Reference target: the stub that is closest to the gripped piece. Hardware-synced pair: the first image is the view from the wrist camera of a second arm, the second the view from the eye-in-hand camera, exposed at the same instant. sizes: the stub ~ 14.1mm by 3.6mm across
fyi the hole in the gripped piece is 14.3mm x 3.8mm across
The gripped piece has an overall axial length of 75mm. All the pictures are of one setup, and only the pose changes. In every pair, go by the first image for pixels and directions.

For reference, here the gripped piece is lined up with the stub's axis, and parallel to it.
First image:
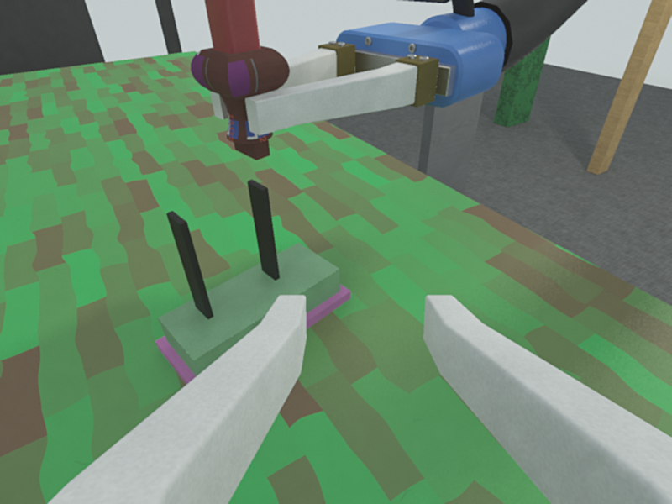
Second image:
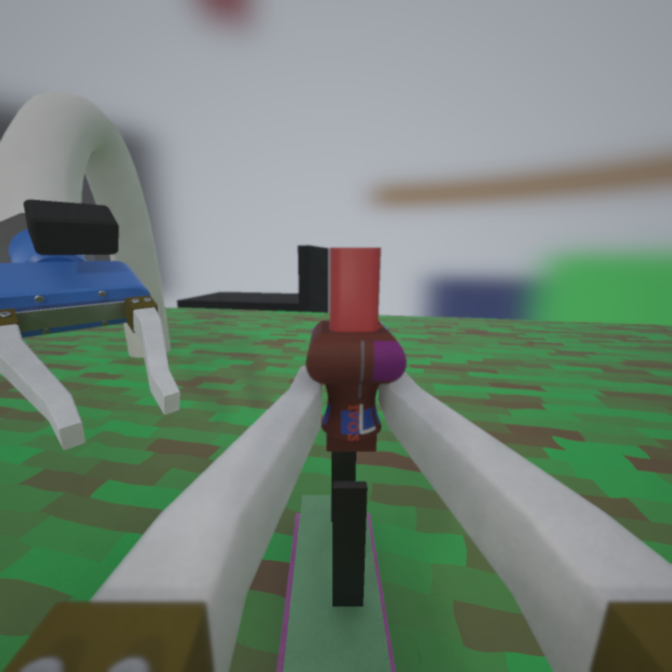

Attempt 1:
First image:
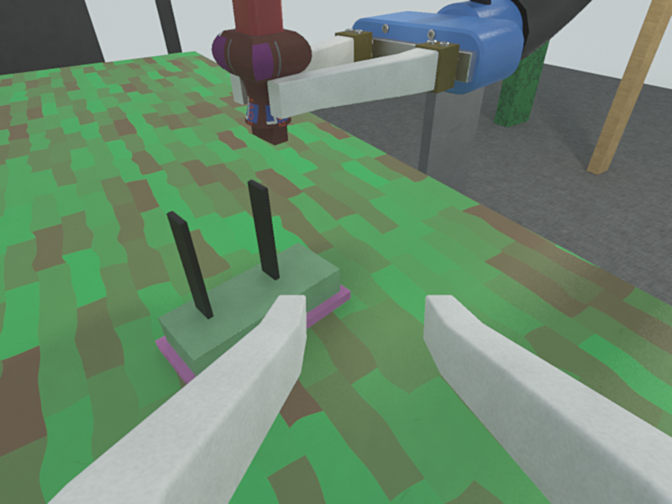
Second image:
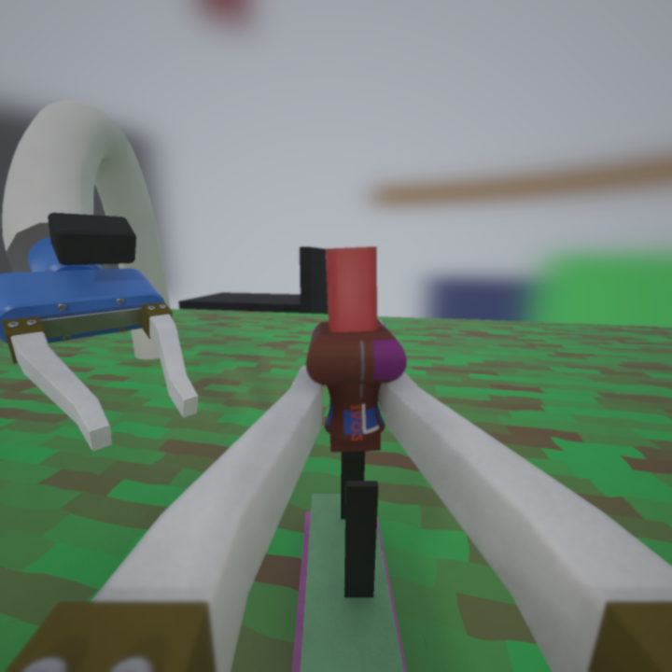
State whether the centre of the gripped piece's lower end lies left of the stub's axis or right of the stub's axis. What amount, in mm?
Right, 9.7 mm
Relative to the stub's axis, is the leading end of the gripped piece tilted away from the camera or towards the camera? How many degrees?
Away, 2 degrees
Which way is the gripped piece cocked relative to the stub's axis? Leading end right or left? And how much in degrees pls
Left, 1 degree
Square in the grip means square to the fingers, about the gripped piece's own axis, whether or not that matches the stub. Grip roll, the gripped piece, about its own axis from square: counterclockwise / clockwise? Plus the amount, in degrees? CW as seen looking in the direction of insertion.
0 degrees
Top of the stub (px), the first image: (257, 183)

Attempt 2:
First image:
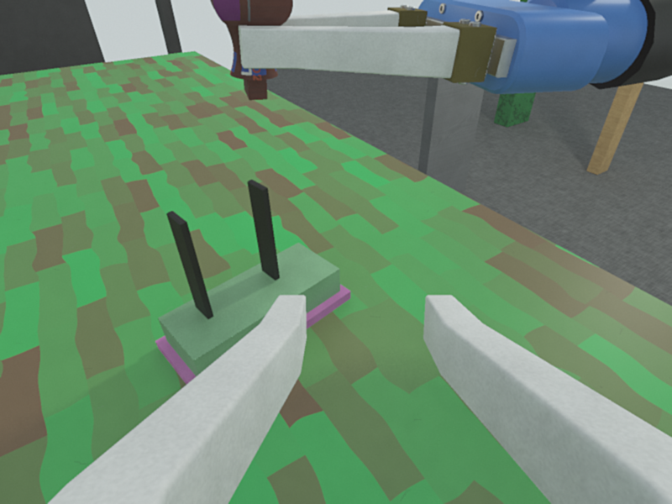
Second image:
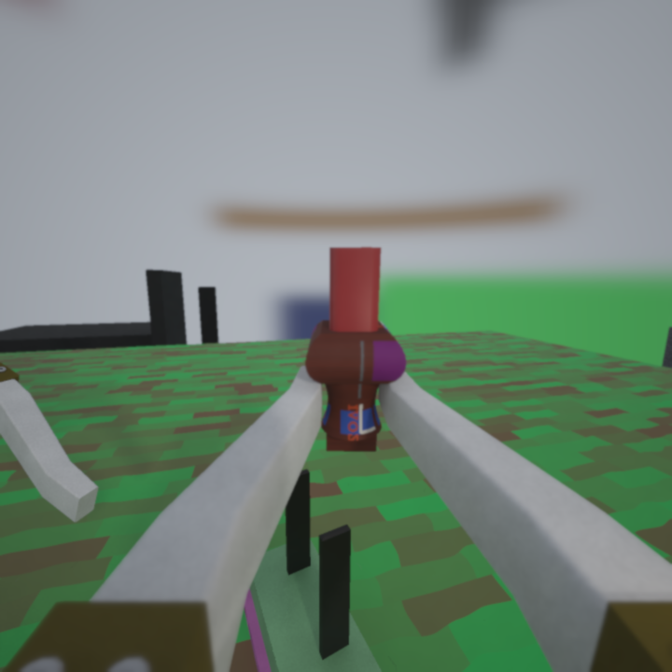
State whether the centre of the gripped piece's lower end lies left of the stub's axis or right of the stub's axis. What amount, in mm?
Right, 5.5 mm
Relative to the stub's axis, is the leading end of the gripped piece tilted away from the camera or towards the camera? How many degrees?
0 degrees
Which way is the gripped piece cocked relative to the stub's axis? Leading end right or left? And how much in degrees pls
Left, 4 degrees
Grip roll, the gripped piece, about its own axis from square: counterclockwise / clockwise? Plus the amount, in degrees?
Clockwise, 1 degree
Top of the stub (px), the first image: (257, 183)

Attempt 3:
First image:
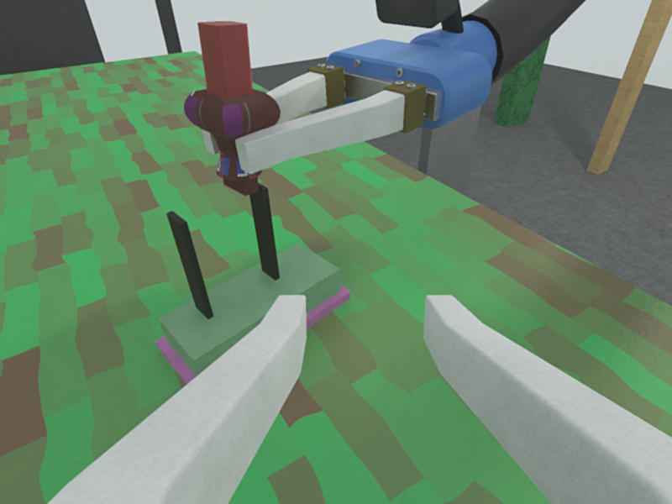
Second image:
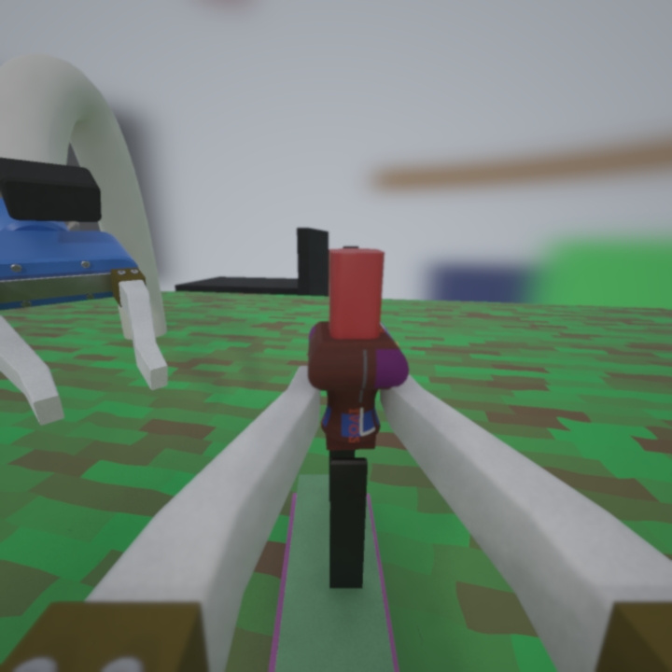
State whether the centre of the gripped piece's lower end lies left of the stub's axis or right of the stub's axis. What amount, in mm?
Left, 8.6 mm
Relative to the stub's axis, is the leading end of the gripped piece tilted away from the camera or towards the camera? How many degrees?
Towards, 2 degrees
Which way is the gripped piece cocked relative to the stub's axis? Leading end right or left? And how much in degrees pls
Left, 3 degrees
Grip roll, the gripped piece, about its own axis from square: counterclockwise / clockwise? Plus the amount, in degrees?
Counterclockwise, 3 degrees
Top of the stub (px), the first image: (257, 183)
